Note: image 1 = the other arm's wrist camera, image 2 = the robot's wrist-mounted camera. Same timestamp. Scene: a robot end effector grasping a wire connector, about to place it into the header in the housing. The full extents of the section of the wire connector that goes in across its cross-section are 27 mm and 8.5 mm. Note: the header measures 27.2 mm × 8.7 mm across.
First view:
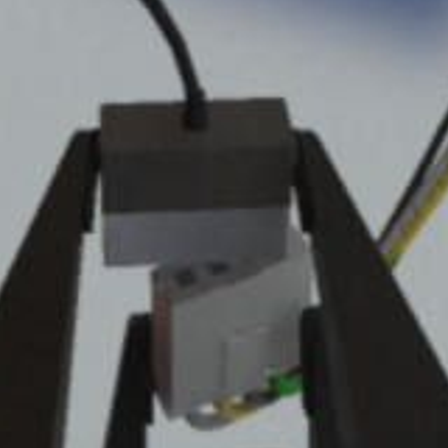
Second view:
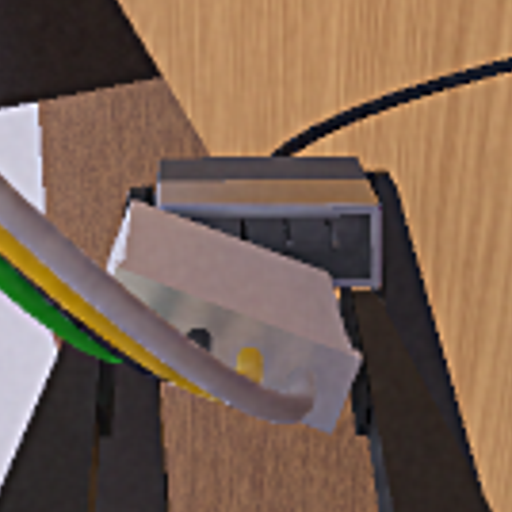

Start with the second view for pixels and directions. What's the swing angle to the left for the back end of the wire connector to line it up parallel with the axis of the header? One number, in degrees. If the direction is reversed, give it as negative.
0

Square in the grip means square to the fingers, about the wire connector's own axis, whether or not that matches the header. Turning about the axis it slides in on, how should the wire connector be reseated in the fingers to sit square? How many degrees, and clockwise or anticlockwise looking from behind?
22 degrees anticlockwise

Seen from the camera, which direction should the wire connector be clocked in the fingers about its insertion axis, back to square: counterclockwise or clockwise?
counterclockwise

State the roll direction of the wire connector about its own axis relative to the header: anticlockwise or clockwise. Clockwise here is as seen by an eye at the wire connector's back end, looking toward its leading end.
Clockwise

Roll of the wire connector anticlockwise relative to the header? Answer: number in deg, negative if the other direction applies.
-22

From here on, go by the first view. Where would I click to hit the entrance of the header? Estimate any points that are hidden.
[194, 237]

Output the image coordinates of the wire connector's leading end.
[233, 259]

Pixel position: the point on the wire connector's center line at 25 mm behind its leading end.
[230, 362]

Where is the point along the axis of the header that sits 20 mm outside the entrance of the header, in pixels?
[193, 323]

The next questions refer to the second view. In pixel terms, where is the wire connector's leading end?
[218, 265]

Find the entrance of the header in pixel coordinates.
[268, 248]

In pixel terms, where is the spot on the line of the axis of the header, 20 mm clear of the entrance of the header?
[278, 305]

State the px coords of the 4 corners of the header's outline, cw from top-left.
[164, 216], [371, 214], [371, 279], [166, 281]

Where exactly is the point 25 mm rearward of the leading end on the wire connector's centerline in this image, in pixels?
[223, 344]

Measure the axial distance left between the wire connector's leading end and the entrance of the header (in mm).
4.8 mm

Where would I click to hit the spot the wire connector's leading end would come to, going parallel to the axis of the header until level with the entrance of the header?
[218, 252]

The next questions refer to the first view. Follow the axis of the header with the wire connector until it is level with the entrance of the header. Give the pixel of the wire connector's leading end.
[234, 238]

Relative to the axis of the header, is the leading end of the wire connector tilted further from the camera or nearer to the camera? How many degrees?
0°
